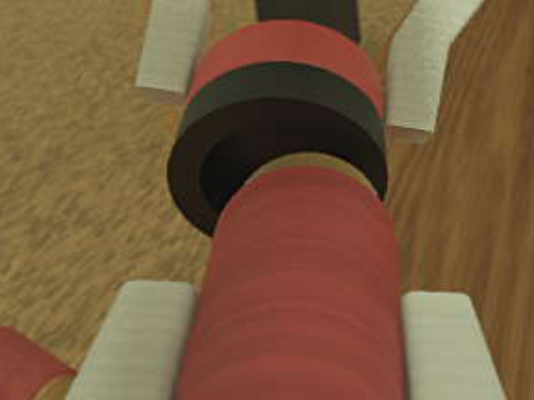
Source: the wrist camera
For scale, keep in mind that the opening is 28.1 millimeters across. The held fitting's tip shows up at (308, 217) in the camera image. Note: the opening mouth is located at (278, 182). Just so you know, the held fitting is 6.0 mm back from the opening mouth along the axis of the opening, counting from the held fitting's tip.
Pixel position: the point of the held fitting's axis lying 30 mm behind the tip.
(294, 355)
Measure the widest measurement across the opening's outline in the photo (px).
156 px
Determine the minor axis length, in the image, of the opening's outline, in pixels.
111 px
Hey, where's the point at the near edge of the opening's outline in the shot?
(282, 124)
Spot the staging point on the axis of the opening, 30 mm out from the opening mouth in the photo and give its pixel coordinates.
(259, 350)
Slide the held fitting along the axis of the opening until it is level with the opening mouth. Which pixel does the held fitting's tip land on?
(310, 190)
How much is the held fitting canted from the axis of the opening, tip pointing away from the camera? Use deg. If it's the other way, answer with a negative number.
16.8
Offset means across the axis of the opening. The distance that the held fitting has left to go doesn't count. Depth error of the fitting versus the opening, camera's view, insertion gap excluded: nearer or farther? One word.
farther
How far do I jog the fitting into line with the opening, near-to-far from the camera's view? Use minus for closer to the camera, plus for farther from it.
-1.4 mm
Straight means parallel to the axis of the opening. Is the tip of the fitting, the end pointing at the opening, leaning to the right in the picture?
Yes
